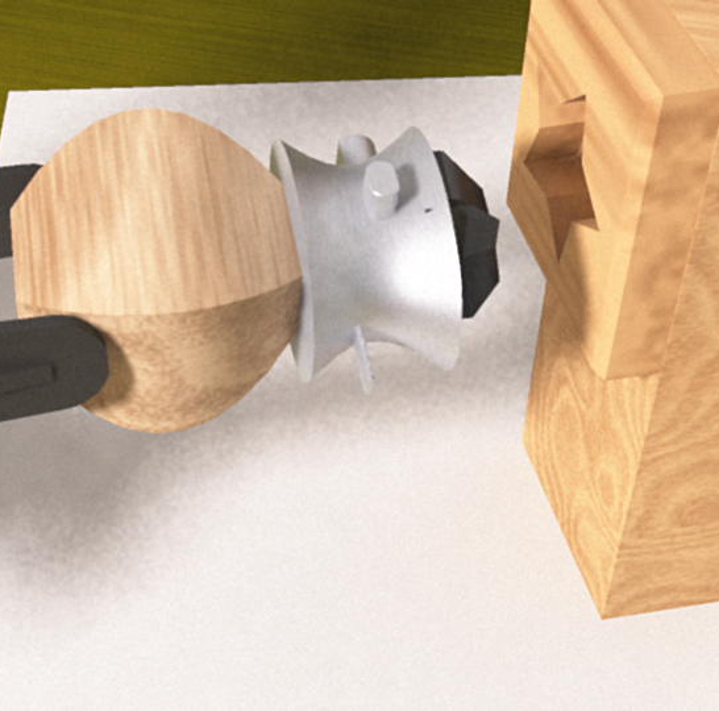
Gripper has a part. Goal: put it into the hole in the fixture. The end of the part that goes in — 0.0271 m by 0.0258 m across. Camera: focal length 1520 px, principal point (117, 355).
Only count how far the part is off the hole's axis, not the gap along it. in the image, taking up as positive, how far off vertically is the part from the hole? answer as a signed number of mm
-10.4 mm
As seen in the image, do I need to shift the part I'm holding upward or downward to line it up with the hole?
upward
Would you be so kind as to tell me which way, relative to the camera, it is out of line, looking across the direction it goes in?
Toward the camera
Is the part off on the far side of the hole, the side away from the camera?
No
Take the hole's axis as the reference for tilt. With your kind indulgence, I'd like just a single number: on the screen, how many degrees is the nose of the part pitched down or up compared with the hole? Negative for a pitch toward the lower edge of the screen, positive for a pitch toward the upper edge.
-3°
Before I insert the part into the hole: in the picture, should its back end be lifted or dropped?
Dropped
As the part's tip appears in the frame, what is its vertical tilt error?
Tip tilted down
